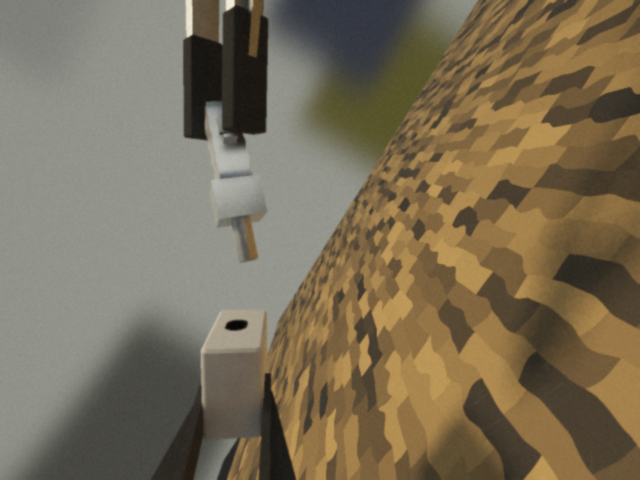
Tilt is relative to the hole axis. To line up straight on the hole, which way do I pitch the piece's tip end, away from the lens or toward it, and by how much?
Away from the lens, 14.8°

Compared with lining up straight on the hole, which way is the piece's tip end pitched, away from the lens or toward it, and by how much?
Toward the lens, 14.8°

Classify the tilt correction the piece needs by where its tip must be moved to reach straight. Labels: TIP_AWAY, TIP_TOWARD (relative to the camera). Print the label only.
TIP_AWAY

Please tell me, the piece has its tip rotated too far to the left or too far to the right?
Too far to the right.

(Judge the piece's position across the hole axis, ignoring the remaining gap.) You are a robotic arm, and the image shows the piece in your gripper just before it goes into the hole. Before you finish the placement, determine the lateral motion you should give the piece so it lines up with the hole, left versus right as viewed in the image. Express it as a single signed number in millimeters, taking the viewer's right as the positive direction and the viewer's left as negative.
-5.1 mm

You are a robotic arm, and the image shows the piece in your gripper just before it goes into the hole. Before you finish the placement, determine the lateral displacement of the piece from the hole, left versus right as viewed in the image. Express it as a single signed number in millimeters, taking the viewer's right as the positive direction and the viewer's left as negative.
+5.1 mm
